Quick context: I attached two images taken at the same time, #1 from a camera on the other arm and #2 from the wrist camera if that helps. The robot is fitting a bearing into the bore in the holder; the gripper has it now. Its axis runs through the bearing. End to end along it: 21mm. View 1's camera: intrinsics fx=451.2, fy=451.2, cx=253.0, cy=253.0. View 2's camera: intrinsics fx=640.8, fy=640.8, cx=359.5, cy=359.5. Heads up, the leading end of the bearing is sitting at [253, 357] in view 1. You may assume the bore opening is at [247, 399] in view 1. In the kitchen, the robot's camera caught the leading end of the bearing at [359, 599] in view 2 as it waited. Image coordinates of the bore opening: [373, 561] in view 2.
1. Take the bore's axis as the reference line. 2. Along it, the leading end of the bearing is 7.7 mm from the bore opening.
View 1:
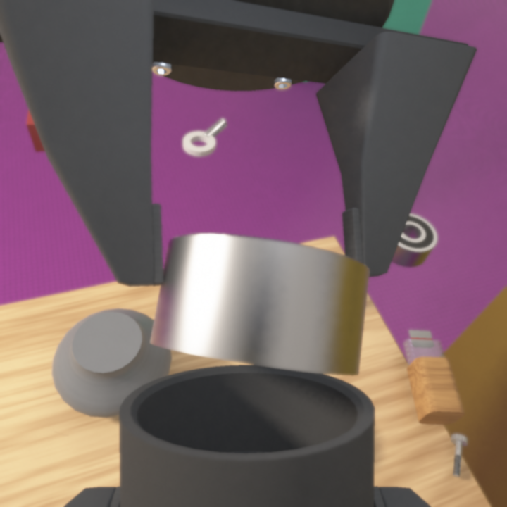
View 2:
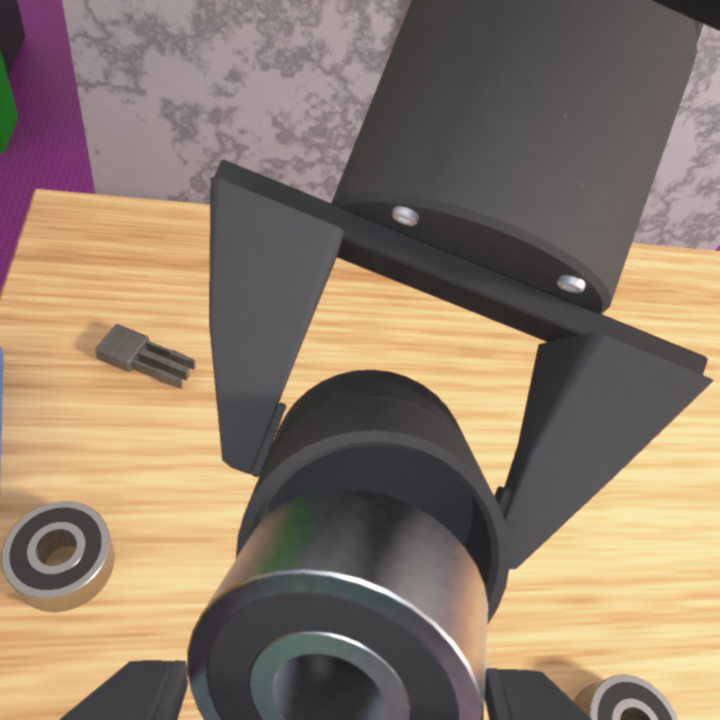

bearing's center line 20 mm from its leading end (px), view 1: [267, 262]
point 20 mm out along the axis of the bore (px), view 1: [247, 300]
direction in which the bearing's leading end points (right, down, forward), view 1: [-0.15, 0.98, -0.17]
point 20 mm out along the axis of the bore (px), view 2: [375, 630]
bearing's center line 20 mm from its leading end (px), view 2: [329, 695]
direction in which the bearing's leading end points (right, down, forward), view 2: [0.21, -0.33, 0.92]
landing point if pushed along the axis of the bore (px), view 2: [359, 575]
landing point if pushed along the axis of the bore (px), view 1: [253, 393]

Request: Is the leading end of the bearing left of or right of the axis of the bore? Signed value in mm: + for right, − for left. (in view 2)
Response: -2.5

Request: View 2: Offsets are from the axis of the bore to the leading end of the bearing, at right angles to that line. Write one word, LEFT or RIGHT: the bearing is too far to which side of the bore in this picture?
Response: LEFT

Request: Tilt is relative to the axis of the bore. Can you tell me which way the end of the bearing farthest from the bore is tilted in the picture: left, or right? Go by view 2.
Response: Left

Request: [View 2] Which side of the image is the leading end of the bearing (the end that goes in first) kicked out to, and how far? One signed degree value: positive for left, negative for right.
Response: -12°

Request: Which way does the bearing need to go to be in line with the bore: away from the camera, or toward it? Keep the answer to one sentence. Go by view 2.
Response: It needs to go toward the camera.

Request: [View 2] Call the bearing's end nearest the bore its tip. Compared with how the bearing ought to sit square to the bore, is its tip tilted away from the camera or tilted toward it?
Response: Toward it

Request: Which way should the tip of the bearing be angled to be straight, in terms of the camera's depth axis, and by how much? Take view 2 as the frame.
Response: Away from the camera, 8°
